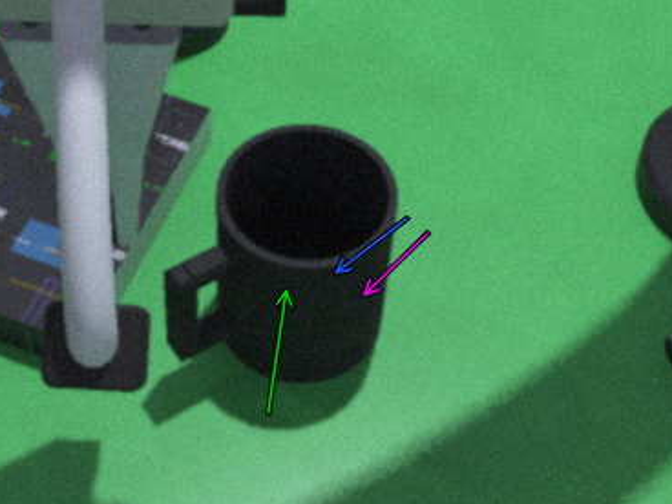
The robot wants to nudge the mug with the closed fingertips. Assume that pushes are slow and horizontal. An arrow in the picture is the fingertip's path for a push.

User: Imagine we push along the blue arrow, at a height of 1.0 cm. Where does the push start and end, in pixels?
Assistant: From (407, 218) to (336, 272)

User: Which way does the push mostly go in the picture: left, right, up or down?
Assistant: left

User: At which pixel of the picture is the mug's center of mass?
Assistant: (290, 270)

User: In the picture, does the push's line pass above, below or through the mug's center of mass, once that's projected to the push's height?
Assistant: Through it

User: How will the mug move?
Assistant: It slides along with almost no turn.
